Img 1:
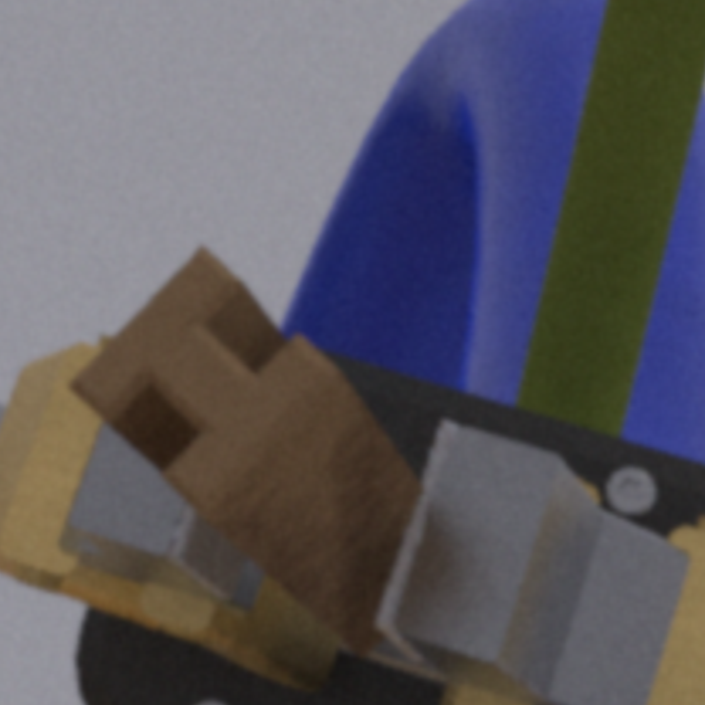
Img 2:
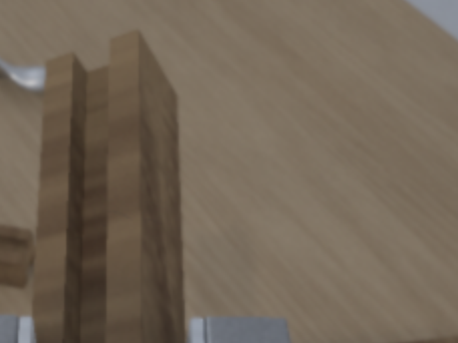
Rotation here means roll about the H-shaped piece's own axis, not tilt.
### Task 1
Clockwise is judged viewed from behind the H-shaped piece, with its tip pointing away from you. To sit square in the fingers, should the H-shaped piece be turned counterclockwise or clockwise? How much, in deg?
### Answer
25° clockwise
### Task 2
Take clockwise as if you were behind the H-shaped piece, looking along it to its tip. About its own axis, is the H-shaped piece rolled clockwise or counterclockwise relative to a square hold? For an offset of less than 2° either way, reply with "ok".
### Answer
Counterclockwise
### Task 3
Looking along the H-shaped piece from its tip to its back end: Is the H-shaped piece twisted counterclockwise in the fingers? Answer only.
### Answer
No
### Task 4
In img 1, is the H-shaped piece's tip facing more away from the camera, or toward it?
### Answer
Toward
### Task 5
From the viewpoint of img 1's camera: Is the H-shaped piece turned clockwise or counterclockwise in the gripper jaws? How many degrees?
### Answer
25° clockwise
